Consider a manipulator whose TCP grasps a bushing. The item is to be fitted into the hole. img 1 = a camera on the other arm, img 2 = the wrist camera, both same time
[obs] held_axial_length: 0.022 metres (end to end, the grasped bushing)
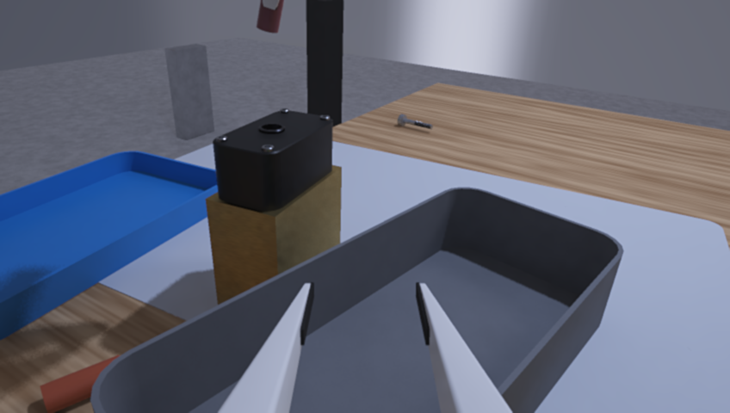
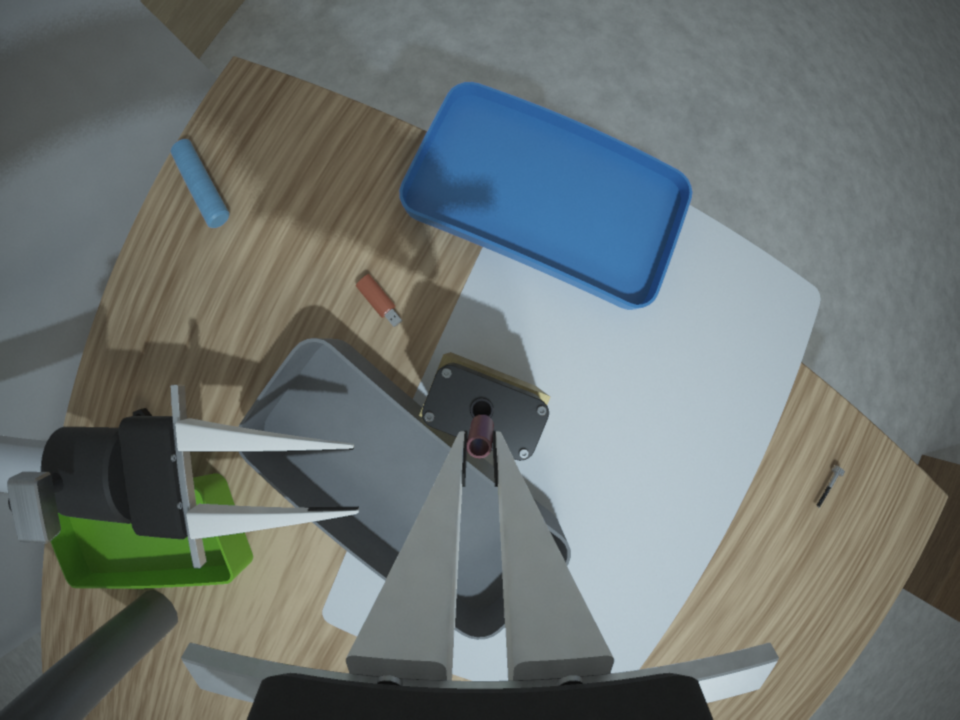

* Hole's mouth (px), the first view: [271, 126]
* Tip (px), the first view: [267, 29]
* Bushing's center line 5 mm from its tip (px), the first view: [269, 18]
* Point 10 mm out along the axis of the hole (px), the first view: [270, 107]
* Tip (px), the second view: [482, 425]
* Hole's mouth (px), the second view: [481, 410]
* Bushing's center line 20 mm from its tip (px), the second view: [479, 445]
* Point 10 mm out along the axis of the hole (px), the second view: [481, 412]
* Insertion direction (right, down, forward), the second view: [0.00, -0.04, 1.00]
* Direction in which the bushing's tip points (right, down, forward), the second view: [0.07, -0.27, 0.96]
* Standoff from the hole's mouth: 48.0 mm
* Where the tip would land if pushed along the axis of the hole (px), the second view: [481, 410]
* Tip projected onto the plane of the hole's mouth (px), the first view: [271, 126]
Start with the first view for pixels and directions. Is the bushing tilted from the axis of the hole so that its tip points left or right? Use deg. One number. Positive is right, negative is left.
-13
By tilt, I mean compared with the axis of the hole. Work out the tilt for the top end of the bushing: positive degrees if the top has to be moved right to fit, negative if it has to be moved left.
-13°
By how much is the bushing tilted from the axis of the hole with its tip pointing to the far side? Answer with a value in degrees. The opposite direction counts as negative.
7
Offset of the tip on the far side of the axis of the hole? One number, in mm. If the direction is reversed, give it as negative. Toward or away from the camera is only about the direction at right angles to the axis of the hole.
0.0
